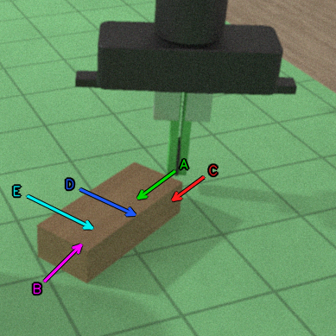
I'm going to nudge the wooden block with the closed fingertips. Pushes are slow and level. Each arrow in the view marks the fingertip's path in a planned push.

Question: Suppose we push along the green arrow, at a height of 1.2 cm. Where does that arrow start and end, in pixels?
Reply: From (174, 171) to (138, 198)

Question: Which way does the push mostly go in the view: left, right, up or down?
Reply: left

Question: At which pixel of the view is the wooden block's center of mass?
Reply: (112, 218)

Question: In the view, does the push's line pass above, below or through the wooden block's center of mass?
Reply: Through it

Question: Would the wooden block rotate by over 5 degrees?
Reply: No
